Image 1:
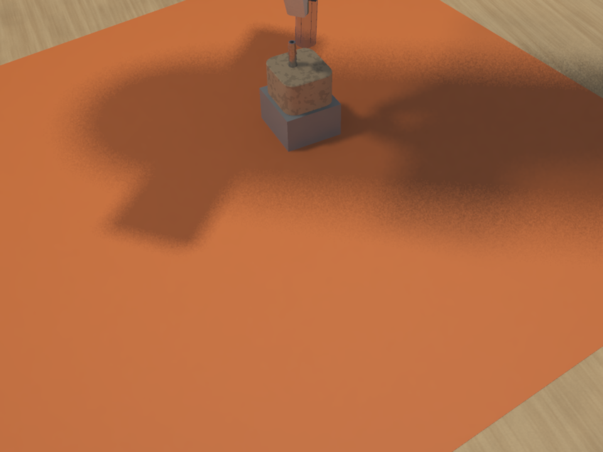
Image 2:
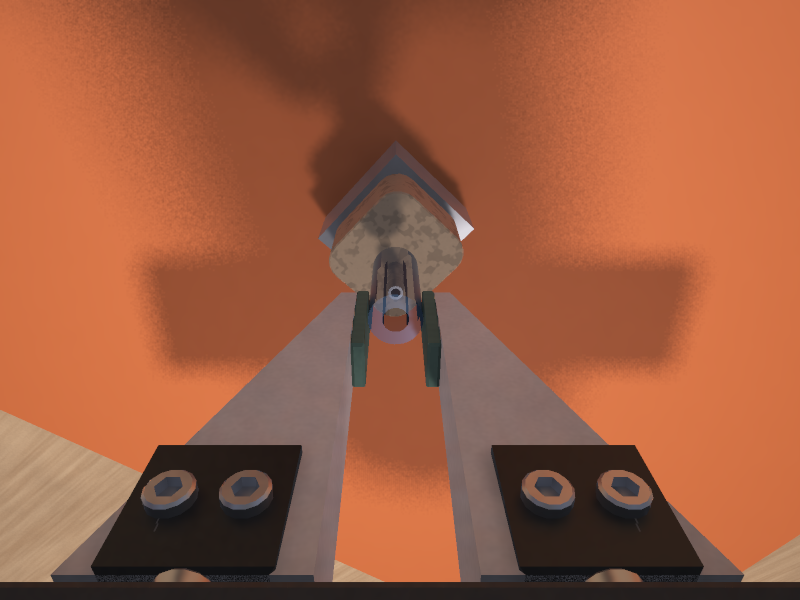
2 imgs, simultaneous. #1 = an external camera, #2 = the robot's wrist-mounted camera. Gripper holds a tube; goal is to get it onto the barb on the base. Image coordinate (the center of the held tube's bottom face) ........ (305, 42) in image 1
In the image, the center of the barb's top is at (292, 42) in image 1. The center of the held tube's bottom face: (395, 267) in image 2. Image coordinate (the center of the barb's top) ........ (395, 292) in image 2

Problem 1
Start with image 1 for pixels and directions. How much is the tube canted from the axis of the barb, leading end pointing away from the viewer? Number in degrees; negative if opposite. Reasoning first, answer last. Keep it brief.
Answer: If it were straight, the tube would be seen about 58° from end-on
It's seen about 57° from end-on
Its back end leans 58 - 57 = 1° toward the viewer, so its leading end points away from the viewer
=> 1

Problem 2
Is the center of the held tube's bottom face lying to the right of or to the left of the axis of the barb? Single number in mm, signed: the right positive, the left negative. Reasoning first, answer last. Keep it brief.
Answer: Leading end at (305, 42), barb at (292, 42)
Gap along the axis ≈ 1.1 mm
Pushed straight on, it lands at (305, 44)
Its miss has a component of 13.5 px to the right
Scale that way ≈ 1.96 px/mm
Offset = 13.5 / 1.96 = 6.9 mm
=> 6.9

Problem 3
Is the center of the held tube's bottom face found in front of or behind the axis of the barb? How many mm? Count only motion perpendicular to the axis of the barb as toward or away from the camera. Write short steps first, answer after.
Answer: Image 1: leading end at (305, 42), barb at (292, 42)
Image 2: leading end at (395, 267), barb at (395, 292)
Let g be the gap along the axis, d the offset away from image 1's camera, and s the offset to the right in image 1
s ≈ 6.9 mm
In image 1 it looks -0.5 mm out along the axis: 0.85 g + 0.53 d = -0.5
In image 2 it looks 0.0 mm across the axis (right is positive): -0.94 d - 0.35 s = 0.0
Solving: g = 1.0 mm, d = -2.6 mm
=> In front, 2.6 mm

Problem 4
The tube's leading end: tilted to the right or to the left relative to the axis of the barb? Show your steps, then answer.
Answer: Leading end at (305, 42)
10 mm back along its center line: (306, 25)
If it were straight, that would be at (305, 25)
The difference has a component of 0.9 px to the right
At about 2.01 px/mm, that's 0.9 / 2.01 = 0.4 mm
Its back end leans asin(0.4 / 10) = 2° that way, so its leading end points to the left
=> Left
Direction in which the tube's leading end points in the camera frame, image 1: [-0.02, 0.70, 0.71]
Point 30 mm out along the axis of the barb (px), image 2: (396, 360)
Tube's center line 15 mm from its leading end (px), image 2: (395, 293)
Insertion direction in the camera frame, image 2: [0.00, -0.47, 0.89]
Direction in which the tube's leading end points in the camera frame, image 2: [0.00, -0.42, 0.91]
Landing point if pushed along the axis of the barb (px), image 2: (395, 265)
